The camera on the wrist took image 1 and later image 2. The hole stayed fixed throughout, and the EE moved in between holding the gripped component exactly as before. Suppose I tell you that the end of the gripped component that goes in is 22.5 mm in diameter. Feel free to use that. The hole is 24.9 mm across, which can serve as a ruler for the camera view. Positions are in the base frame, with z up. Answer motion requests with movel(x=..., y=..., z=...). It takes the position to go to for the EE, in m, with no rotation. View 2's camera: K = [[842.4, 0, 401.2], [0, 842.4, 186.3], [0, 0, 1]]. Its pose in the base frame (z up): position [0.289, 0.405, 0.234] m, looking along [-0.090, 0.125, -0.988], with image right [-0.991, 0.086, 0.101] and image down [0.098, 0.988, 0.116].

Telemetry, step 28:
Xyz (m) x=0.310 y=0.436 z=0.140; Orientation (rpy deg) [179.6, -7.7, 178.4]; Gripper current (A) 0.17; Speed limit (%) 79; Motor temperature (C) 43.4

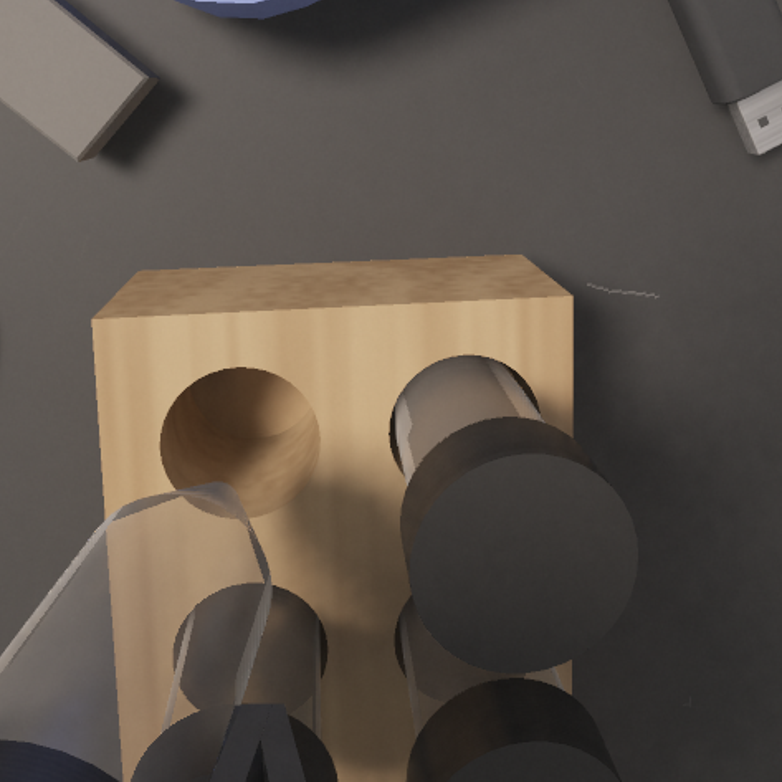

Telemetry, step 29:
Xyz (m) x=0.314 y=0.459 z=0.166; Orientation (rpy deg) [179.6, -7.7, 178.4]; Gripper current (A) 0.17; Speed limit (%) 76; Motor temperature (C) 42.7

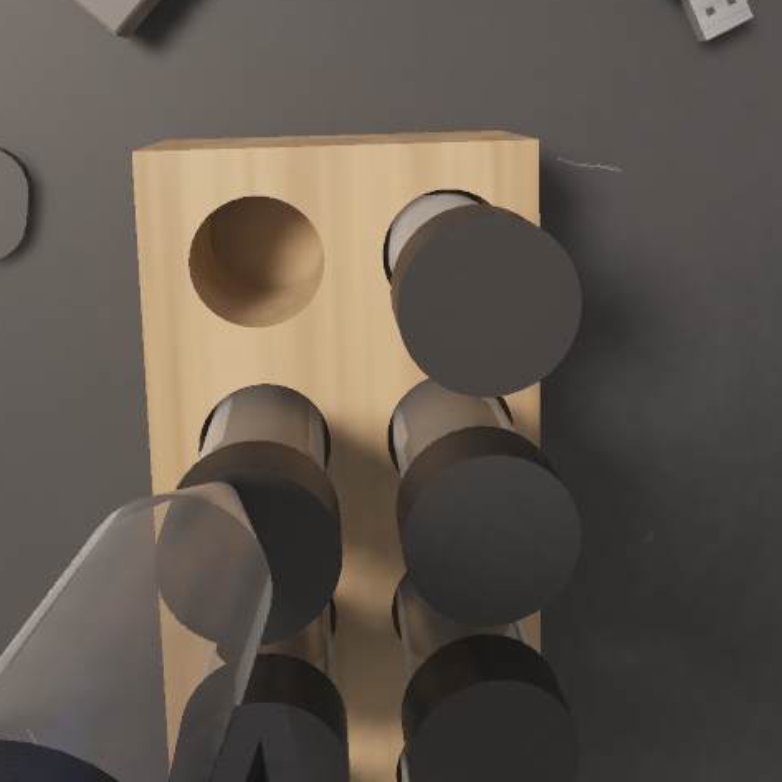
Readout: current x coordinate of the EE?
0.314
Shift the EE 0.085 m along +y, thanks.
movel(x=0.314, y=0.544, z=0.166)
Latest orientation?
[179.6, -7.7, 178.4]
